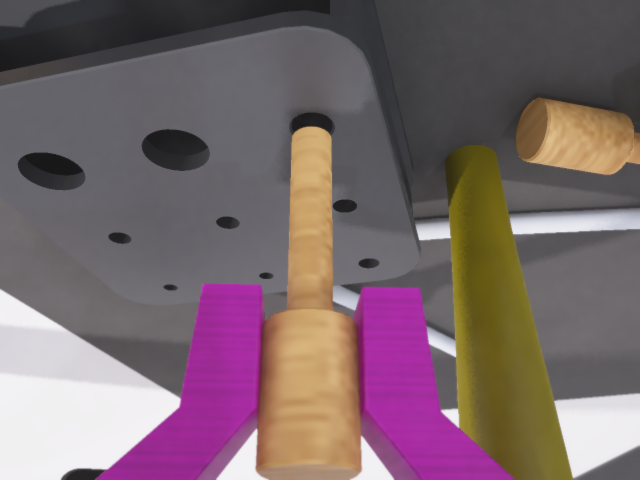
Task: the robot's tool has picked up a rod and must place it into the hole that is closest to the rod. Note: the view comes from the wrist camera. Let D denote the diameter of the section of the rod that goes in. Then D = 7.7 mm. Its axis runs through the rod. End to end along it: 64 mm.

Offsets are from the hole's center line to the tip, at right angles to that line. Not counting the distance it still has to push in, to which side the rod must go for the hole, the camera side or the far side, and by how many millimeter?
To the camera side, 0.8 mm.
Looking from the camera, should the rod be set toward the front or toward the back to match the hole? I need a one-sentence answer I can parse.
It should be set toward the front.
